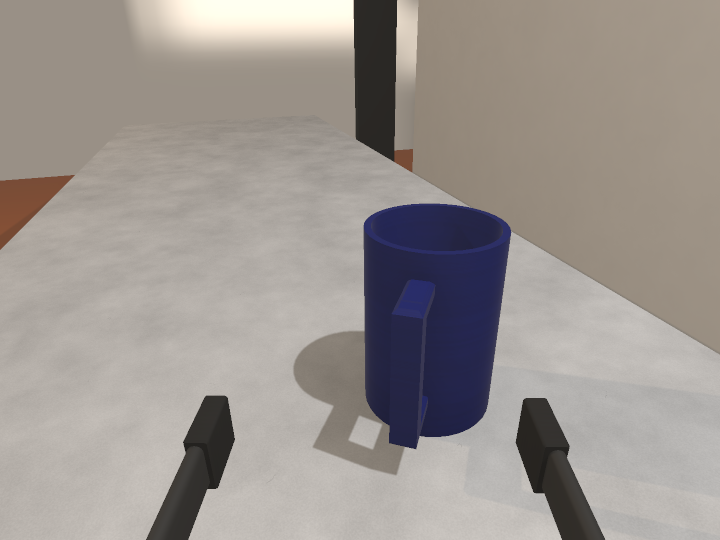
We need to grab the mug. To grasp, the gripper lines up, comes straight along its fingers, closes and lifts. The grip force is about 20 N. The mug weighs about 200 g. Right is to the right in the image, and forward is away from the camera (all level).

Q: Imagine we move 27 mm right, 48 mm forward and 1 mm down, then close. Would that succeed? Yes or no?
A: No

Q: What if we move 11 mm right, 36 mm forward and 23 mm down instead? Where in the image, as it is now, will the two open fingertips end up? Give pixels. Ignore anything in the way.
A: (293, 394) and (510, 395)

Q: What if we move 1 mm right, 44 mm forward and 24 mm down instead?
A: (271, 383) and (479, 384)

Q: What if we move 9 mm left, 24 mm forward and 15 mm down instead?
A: (230, 401) and (465, 403)

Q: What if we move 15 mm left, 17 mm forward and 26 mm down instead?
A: (211, 442) and (449, 445)

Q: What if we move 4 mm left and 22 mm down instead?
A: (227, 474) and (494, 478)

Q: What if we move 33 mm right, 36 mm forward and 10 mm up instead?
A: (350, 319) and (587, 319)

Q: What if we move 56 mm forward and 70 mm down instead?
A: (282, 447) and (459, 448)

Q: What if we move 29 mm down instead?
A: (244, 489) and (506, 492)
